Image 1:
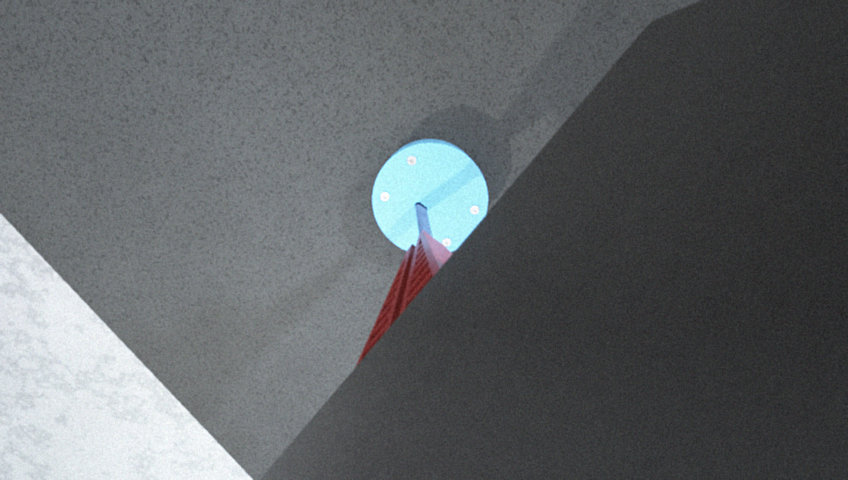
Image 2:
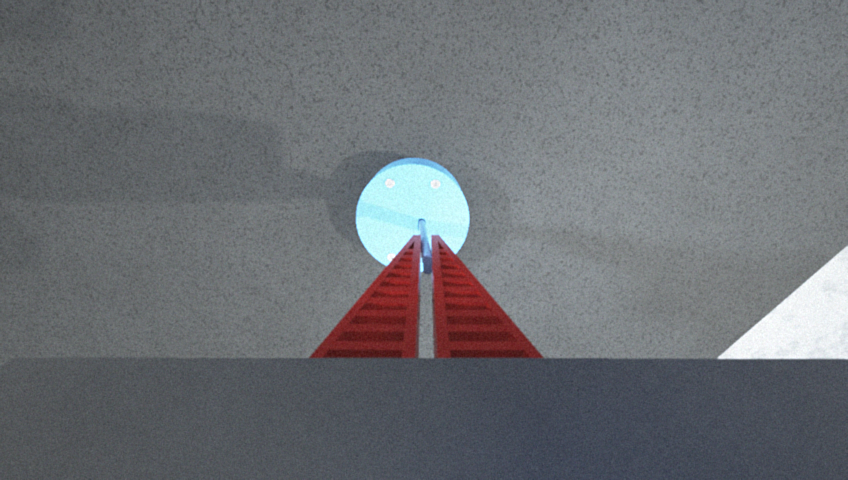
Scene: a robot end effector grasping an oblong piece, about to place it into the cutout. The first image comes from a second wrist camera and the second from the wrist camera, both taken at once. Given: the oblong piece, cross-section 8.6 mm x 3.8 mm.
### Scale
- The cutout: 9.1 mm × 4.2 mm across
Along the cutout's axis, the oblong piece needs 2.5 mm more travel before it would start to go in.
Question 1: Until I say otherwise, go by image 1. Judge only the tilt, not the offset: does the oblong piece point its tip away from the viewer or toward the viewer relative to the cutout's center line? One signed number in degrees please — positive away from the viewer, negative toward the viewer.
-6
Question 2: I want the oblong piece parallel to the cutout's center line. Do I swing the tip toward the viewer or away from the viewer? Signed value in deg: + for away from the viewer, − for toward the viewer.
6
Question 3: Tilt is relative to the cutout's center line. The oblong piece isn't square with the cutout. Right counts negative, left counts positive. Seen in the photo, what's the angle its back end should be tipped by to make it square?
5°
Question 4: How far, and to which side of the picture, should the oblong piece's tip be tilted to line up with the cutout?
5° to the right
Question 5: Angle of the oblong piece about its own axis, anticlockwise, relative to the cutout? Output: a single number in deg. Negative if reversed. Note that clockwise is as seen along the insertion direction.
1
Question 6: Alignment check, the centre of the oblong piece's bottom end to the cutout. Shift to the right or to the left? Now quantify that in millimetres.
0.1 mm right
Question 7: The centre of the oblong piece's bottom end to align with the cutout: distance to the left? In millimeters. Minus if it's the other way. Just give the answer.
-0.1
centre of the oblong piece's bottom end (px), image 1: [421, 209]
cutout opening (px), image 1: [421, 207]
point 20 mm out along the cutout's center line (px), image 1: [420, 217]
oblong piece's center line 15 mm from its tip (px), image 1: [422, 219]
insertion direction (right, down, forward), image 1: [0.01, -0.37, 0.93]
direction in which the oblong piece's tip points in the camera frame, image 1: [-0.08, -0.47, 0.88]
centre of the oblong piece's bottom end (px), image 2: [421, 226]
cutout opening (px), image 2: [421, 225]
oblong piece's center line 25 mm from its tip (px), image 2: [423, 235]
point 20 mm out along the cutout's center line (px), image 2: [421, 236]
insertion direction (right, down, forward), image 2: [0.01, -0.37, 0.93]
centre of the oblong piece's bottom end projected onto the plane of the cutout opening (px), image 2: [421, 225]
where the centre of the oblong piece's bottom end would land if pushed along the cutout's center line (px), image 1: [421, 208]
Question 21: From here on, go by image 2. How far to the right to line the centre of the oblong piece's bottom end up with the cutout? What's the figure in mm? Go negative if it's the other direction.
-0.1
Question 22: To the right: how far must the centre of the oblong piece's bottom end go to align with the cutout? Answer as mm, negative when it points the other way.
-0.1
